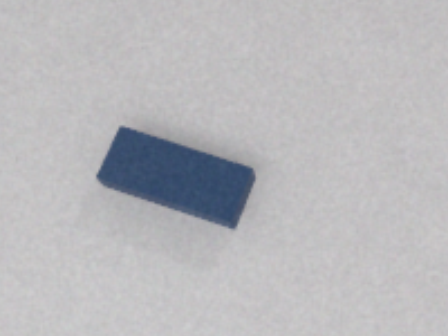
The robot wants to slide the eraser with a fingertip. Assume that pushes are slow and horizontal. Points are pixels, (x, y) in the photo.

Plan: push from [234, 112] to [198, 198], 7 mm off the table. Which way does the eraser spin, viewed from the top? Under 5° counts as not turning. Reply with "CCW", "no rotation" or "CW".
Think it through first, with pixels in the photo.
In the photo, it goes mostly down.
The center of mass is at [177, 177].
The push's line passes right of the center of mass.
Pushing down, right of the center of mass, turns it clockwise.
Answer: CW
